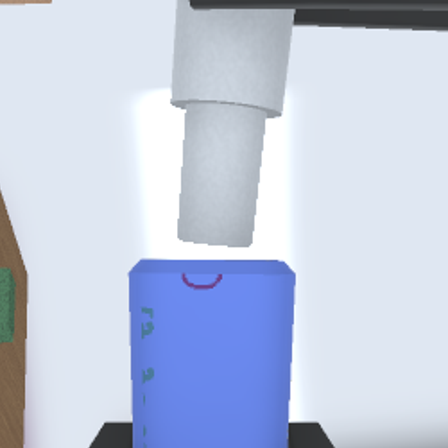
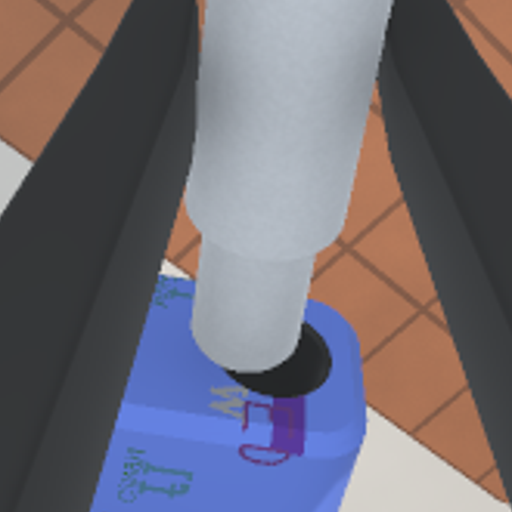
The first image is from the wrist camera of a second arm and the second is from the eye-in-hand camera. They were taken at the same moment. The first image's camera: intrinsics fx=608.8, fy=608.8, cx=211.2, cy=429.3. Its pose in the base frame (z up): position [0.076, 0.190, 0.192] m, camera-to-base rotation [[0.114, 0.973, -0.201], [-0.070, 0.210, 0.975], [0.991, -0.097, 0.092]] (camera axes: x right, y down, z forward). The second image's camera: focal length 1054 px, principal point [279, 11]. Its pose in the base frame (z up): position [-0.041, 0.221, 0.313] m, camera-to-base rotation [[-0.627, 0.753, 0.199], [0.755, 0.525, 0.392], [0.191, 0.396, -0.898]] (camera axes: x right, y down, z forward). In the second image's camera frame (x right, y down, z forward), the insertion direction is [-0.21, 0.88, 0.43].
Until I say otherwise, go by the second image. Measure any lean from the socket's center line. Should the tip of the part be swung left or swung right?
It should be swung left.
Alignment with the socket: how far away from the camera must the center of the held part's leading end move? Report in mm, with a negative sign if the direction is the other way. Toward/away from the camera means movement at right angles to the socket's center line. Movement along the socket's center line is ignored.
+1.1
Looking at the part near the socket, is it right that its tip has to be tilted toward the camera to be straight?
Yes
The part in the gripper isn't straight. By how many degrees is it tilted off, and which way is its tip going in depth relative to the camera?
5.7°, tip away from the camera
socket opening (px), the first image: [214, 259]
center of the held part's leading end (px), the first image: [214, 243]
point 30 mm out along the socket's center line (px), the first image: [215, 86]
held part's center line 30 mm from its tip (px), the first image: [231, 56]
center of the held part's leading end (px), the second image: [244, 330]
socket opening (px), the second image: [273, 350]
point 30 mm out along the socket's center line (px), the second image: [325, 166]
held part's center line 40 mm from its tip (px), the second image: [285, 80]
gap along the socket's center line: 3.0 mm
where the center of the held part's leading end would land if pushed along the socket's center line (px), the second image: [240, 347]
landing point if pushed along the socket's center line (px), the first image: [214, 259]
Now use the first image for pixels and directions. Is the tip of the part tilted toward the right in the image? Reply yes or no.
no
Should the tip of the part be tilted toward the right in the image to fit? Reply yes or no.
yes
